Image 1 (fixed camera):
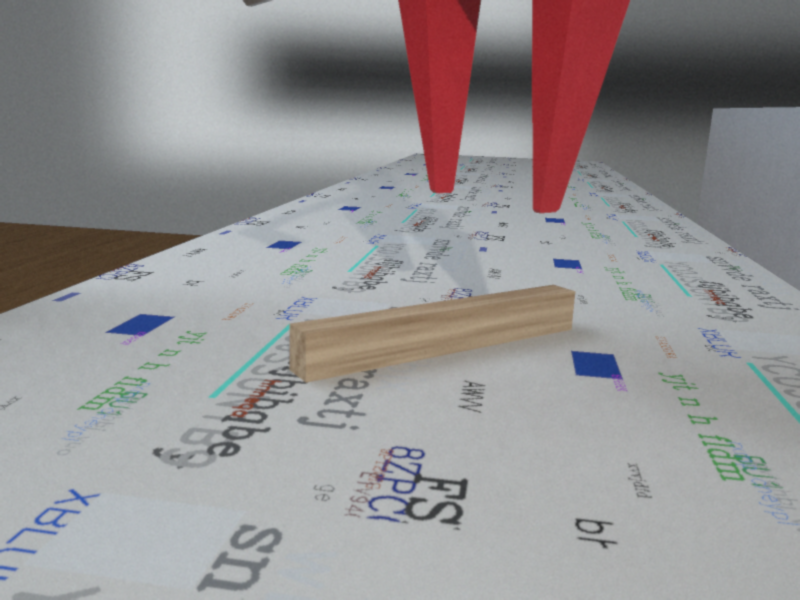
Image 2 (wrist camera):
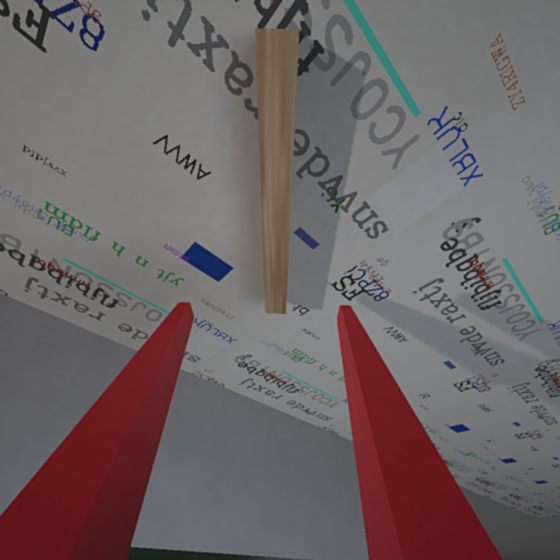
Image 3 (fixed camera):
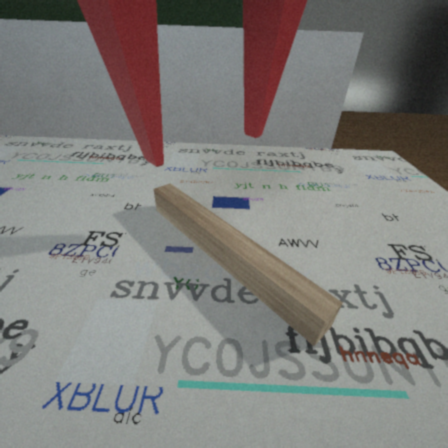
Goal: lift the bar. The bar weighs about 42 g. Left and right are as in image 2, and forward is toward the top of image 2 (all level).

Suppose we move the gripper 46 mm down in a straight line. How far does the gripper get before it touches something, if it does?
All the way
